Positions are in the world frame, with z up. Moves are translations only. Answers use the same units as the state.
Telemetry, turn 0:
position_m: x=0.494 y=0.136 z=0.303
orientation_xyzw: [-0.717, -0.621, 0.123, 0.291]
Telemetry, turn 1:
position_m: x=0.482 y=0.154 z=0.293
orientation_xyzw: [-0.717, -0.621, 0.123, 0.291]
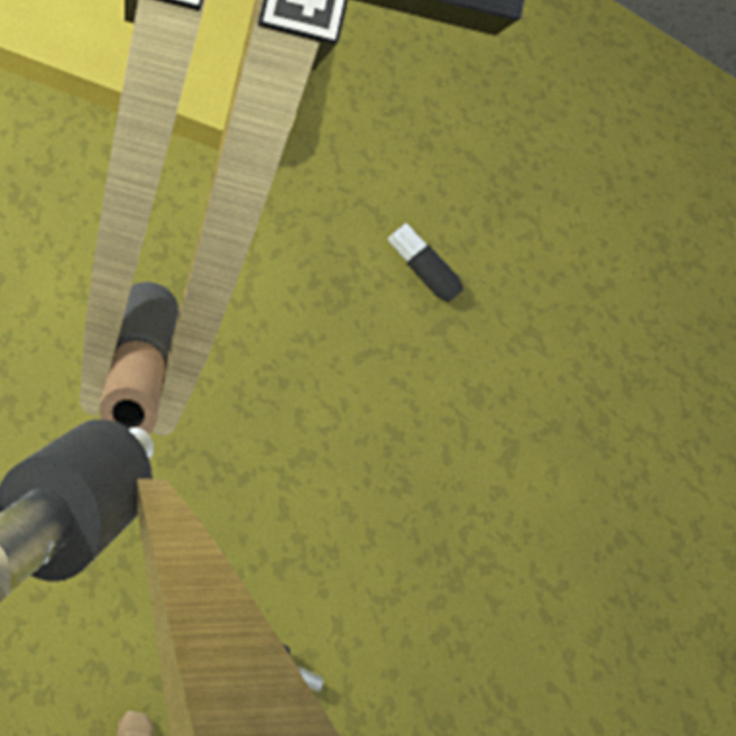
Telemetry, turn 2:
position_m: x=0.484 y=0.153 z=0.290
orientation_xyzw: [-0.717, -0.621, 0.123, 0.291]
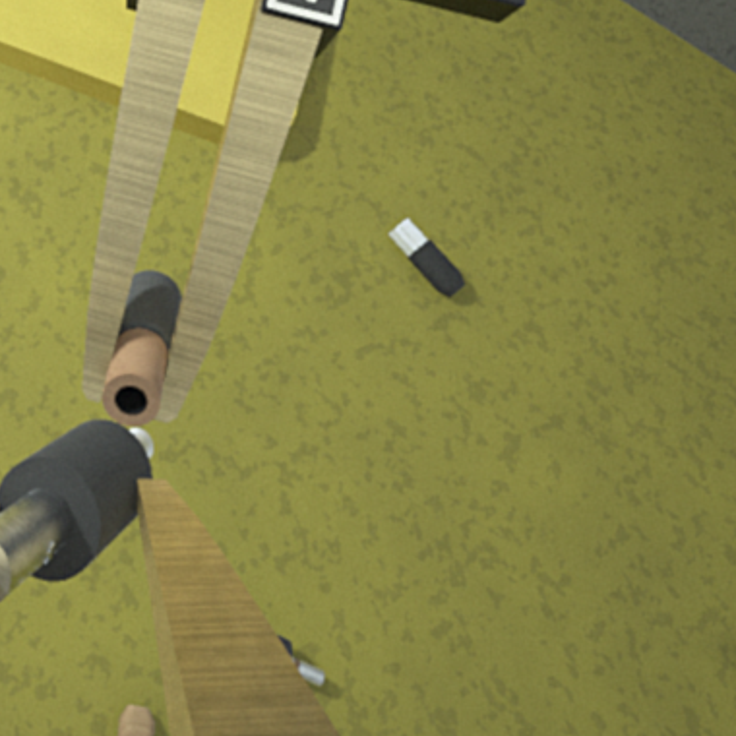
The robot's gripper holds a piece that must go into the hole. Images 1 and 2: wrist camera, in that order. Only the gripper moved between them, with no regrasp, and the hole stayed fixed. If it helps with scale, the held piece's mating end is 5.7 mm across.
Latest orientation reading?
[-0.717, -0.621, 0.123, 0.291]
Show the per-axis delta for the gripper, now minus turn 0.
x=-0.010 y=0.017 z=-0.013
